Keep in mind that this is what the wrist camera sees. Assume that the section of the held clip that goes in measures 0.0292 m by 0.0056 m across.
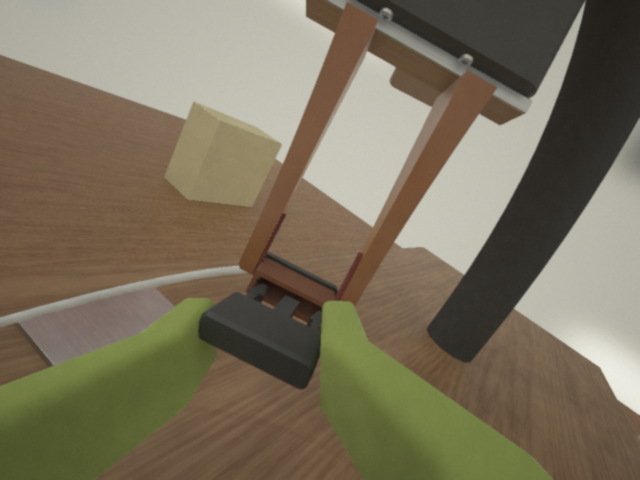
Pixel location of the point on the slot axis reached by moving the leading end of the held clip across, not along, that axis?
(289, 304)
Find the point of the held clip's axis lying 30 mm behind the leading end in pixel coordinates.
(263, 338)
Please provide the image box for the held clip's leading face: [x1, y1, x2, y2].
[255, 282, 325, 326]
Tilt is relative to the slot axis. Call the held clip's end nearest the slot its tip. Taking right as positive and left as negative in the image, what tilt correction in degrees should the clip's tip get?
-9°
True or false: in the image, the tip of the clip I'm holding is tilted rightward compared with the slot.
True
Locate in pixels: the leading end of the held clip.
(290, 304)
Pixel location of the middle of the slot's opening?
(290, 300)
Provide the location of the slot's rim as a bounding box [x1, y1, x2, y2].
[250, 275, 330, 325]
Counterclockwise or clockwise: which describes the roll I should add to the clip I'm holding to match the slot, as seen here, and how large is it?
Clockwise, 4°.
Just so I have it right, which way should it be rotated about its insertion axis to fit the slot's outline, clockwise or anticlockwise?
Clockwise
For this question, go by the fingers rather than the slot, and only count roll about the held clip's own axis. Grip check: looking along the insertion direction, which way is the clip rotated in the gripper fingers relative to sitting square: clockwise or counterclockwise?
Clockwise
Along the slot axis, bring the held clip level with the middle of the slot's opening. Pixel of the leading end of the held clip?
(291, 301)
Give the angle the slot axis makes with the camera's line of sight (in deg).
22°
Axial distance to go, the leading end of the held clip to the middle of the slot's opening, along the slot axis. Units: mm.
3 mm
